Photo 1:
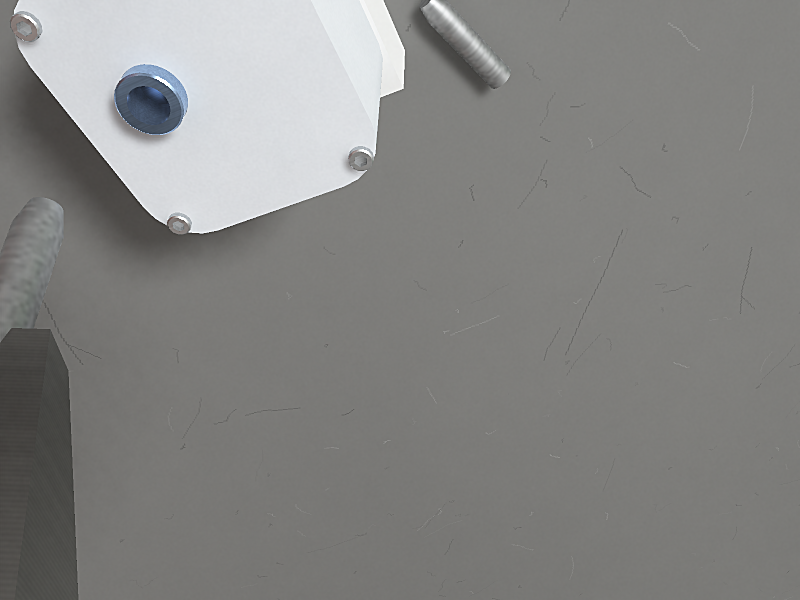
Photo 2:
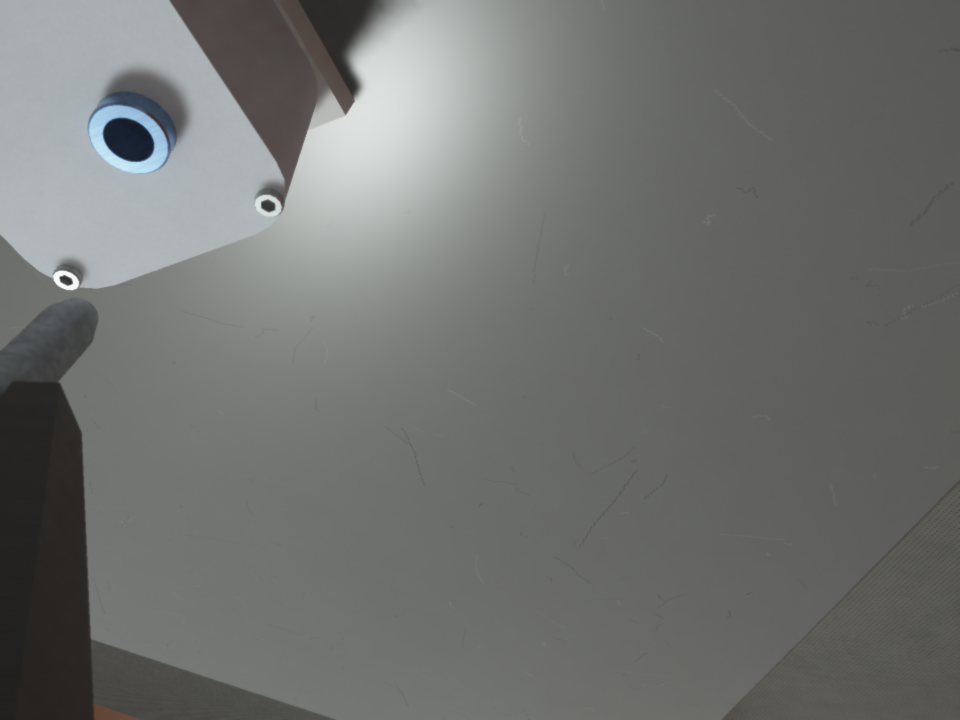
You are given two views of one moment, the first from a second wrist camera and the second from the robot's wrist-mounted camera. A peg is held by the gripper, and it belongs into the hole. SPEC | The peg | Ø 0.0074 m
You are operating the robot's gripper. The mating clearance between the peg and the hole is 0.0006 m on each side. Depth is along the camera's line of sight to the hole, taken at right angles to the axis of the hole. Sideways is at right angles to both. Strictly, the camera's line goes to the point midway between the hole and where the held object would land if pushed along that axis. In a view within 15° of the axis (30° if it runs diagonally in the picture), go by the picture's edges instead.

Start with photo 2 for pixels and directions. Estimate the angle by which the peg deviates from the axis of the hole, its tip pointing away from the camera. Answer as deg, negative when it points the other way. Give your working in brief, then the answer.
If it were straight, the peg would be seen about 48° from end-on
It's seen about 34° from end-on
Its tail end leans 48 - 34 = 14° towards the camera, so its tip points away from the camera
Answer: 14
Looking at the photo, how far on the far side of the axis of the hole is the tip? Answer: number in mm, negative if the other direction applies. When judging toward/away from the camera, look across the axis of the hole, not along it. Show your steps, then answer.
Photo 2: tip at (79, 314), hole at (128, 140)
Photo 1: tip at (46, 207), hole at (148, 105)
Let g be the gap along the axis, d the offset away from photo 2's camera, and s the offset to the right in photo 2
s ≈ 6.0 mm
In photo 2 it looks 24.5 mm out along the axis: 0.6 g + 0.8 d - 0.02 s = 24.5
In photo 1 it looks 21.8 mm out along the axis: 0.56 g - 0.83 d - 0.01 s = 21.8
Solving: g = 40.1 mm, d = 0.7 mm
Answer: 0.7
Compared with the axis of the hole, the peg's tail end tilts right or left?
Left
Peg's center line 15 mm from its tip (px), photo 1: (17, 288)
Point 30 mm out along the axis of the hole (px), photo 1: (101, 192)
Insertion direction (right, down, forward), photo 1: [0.02, -0.69, 0.72]
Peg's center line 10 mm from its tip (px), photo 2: (48, 346)
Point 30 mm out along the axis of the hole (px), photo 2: (64, 247)
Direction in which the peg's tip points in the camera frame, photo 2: [0.00, -0.46, 0.89]
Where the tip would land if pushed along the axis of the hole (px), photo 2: (160, 161)
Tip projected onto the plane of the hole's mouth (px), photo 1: (121, 86)
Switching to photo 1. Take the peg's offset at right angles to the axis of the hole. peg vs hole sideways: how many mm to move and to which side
6.0 mm, right
